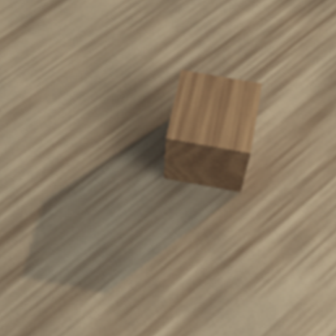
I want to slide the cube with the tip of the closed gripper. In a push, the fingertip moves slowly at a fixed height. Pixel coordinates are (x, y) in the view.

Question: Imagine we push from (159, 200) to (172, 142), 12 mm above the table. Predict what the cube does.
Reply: It slides, and turns clockwise by about 40° (seen from above).
